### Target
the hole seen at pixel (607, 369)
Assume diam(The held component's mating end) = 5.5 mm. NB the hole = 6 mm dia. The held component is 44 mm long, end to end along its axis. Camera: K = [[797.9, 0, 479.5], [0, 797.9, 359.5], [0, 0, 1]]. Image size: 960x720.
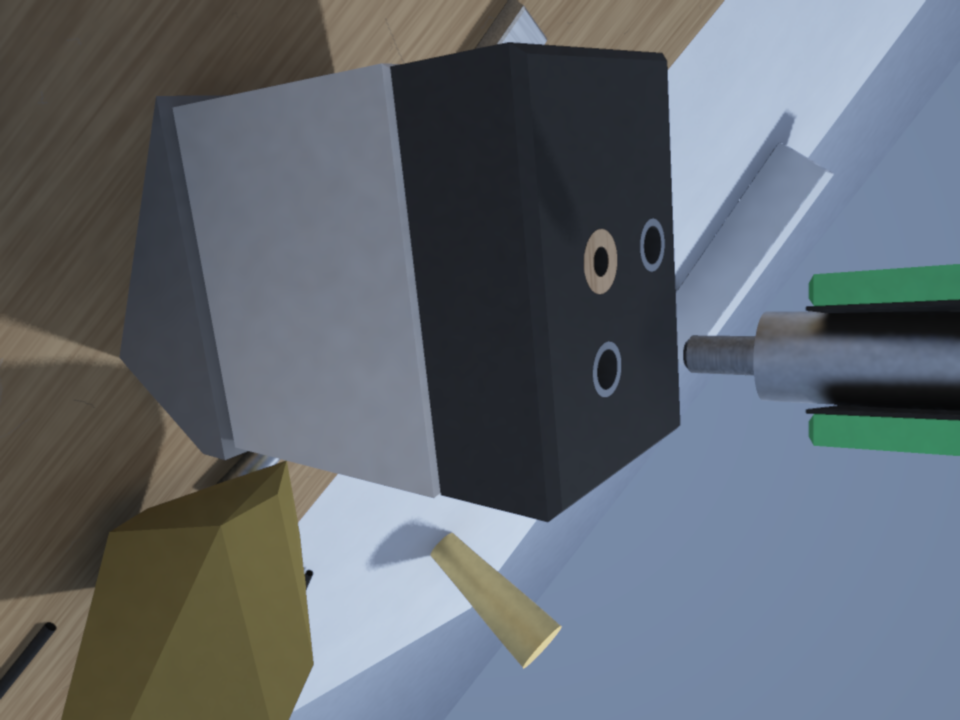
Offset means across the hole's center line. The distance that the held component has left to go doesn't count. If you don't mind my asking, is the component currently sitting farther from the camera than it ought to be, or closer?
farther
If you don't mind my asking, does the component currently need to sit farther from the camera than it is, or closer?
closer
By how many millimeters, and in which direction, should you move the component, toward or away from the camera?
7.3 mm toward the camera
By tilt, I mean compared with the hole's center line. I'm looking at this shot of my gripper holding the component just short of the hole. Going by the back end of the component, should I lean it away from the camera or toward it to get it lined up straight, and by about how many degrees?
Toward the camera, 5°
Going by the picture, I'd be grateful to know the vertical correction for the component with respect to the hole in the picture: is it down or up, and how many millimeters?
Down, 3.3 mm
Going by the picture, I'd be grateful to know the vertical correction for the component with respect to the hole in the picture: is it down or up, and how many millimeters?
Down, 3.3 mm
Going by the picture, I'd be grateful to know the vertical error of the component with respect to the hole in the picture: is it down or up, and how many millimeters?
Up, 3.3 mm
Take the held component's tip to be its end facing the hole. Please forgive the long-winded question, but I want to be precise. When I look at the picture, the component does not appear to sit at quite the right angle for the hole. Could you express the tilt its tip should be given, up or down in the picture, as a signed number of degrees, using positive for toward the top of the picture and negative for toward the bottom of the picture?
+3°
